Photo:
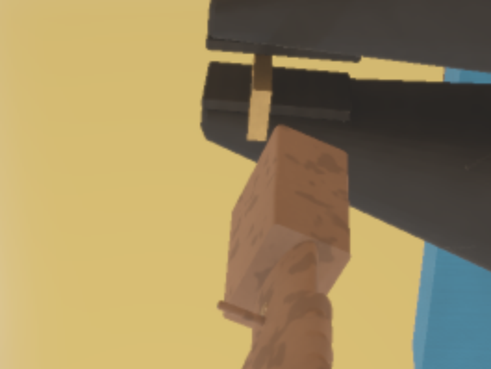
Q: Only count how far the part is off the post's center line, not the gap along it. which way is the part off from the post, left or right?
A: right
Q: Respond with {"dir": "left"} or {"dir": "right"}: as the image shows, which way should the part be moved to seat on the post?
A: {"dir": "left"}
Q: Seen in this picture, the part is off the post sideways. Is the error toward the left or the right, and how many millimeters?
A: Toward the right, 4.1 mm
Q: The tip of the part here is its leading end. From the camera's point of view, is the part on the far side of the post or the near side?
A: The far side
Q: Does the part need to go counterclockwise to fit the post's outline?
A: Yes
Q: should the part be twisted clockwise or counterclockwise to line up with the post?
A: counterclockwise
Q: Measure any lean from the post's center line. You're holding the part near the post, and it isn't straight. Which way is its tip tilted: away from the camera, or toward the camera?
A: toward
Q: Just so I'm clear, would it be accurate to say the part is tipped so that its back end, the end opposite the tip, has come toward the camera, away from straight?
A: No
